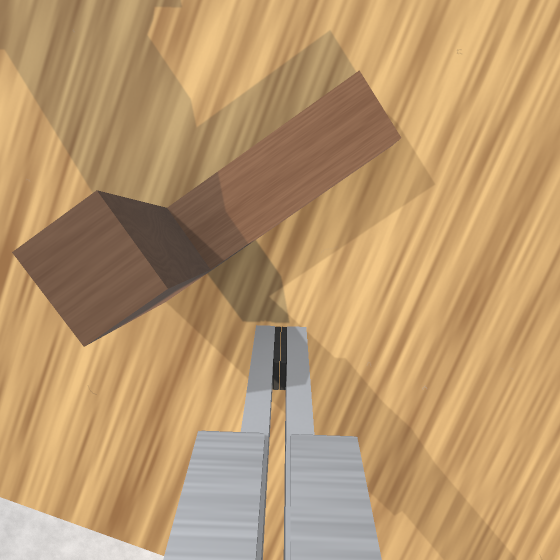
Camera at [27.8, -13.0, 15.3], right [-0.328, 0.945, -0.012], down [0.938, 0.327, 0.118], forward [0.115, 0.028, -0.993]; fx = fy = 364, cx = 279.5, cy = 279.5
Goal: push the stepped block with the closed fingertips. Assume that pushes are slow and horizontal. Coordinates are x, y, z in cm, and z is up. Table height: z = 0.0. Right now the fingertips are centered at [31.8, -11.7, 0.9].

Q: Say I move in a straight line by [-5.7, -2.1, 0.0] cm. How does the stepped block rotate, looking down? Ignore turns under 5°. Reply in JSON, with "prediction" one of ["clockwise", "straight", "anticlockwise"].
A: {"prediction": "anticlockwise"}
